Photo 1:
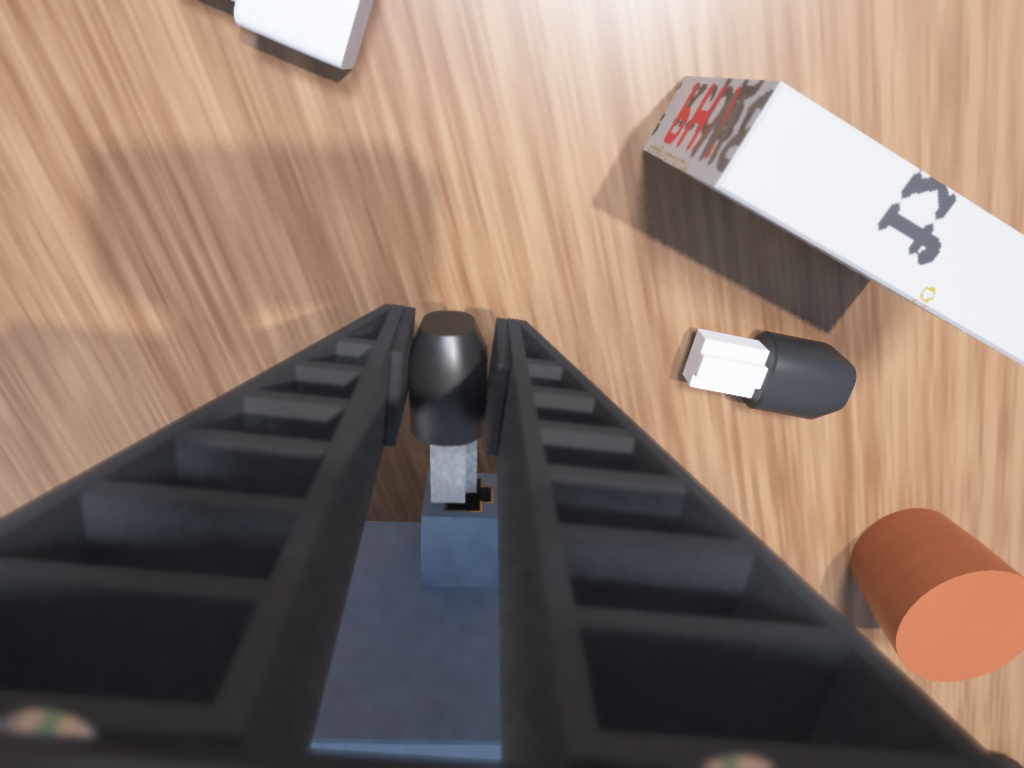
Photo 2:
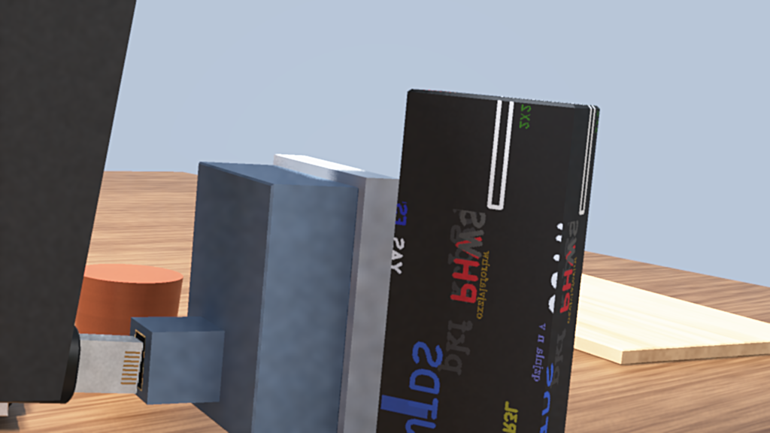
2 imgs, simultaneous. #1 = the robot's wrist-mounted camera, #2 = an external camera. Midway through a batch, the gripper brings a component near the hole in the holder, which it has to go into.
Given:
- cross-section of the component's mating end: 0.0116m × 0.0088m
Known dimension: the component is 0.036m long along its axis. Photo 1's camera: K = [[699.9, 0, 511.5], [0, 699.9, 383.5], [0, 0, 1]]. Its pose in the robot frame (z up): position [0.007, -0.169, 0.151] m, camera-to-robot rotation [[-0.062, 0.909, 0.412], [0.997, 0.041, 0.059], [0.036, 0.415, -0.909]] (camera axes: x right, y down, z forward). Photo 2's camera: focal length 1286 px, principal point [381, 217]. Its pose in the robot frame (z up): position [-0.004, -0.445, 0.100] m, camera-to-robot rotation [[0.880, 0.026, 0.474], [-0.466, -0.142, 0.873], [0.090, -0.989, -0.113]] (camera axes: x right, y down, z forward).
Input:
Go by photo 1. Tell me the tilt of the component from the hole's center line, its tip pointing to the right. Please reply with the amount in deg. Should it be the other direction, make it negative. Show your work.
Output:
Tip at [449, 485]
30 mm back along its center line: [448, 353]
If it were straight, that would be at [453, 348]
The difference has a component of 4.6 px to the left
At about 5.44 px/mm, that's 4.6 / 5.44 = 0.8 mm
Its back end leans asin(0.8 / 30) = 2° that way, so its tip points to the right
Answer: 2

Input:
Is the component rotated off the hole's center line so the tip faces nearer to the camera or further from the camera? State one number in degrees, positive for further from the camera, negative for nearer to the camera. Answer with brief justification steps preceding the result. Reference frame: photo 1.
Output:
If it were straight, the component would be seen about 57° from end-on
It's seen about 53° from end-on
Its back end leans 57 - 53 = 4° nearer to the camera, so its tip points further from the camera
Answer: 4

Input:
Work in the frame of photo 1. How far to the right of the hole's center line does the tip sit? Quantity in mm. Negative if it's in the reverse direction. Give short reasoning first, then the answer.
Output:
Tip at [449, 485], hole at [463, 493]
Gap along the axis ≈ 1.7 mm
Pushed straight in, it lands at [449, 492]
Its miss has a component of 14.5 px to the left
Scale that way ≈ 4.9 px/mm
Offset = 14.5 / 4.9 = 3.0 mm
Answer: -3.0

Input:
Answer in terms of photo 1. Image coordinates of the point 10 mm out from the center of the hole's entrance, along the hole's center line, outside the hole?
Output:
[465, 451]

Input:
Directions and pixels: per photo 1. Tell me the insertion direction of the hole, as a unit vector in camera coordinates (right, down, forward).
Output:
[-0.06, 0.91, 0.41]

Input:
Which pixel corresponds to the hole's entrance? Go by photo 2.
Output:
[138, 360]

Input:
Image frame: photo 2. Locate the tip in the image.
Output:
[135, 364]

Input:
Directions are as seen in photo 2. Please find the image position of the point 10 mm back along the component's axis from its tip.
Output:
[91, 363]

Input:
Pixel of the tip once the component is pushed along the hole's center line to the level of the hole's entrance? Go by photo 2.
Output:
[142, 364]

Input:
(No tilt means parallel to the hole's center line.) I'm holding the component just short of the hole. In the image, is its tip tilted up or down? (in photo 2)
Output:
Down
